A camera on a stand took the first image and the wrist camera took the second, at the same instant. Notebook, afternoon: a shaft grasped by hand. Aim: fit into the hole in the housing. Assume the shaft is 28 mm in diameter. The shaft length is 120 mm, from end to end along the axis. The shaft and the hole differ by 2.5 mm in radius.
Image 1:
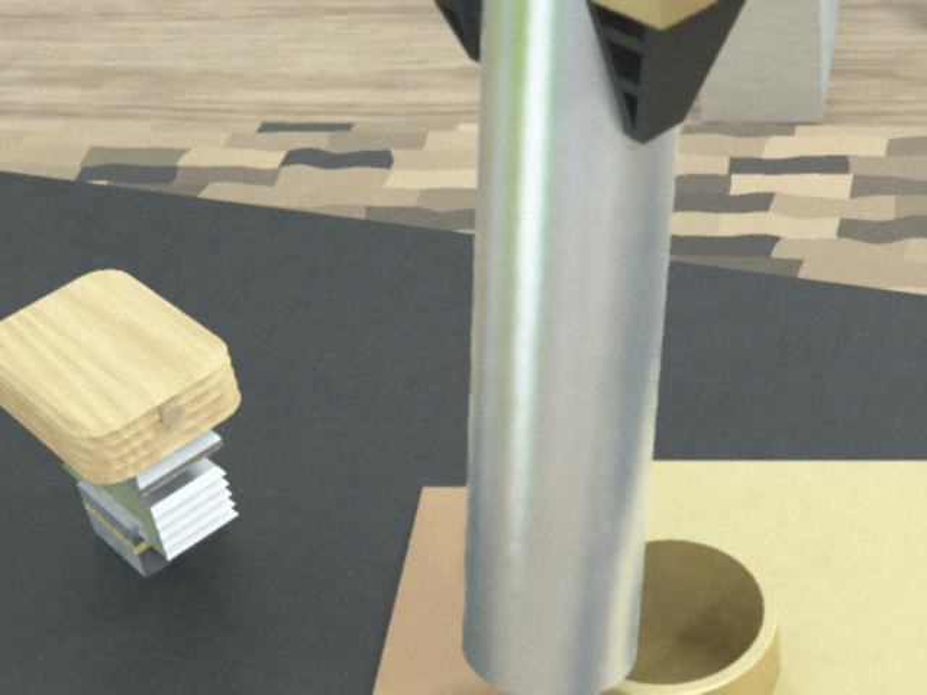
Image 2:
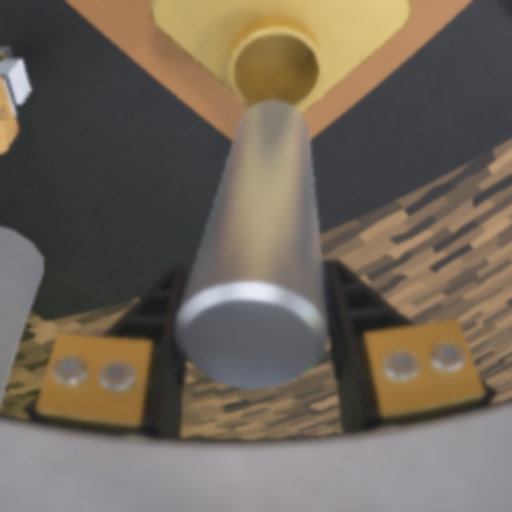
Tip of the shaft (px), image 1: (548, 657)
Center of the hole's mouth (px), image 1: (665, 609)
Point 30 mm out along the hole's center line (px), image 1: (653, 478)
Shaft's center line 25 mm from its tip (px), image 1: (555, 523)
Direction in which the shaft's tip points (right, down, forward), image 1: [-0.03, 0.91, 0.41]
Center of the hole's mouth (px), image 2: (276, 73)
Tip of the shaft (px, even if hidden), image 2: (273, 132)
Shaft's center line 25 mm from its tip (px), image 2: (270, 156)
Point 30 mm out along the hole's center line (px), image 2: (282, 116)
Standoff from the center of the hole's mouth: 5.6 mm
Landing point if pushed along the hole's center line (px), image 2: (272, 124)
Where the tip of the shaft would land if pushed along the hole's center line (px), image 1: (551, 680)
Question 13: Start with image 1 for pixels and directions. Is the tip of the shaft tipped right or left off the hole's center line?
Left
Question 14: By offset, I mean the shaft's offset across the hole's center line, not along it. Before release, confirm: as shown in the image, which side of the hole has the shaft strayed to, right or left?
Left
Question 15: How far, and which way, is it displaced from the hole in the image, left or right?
20.1 mm left
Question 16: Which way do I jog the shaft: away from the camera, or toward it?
away
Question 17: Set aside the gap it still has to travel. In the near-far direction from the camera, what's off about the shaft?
It's too near the camera.
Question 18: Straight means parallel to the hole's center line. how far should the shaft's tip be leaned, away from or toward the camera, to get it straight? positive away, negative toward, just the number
+14°
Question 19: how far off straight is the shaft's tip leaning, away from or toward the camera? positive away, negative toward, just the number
-14°
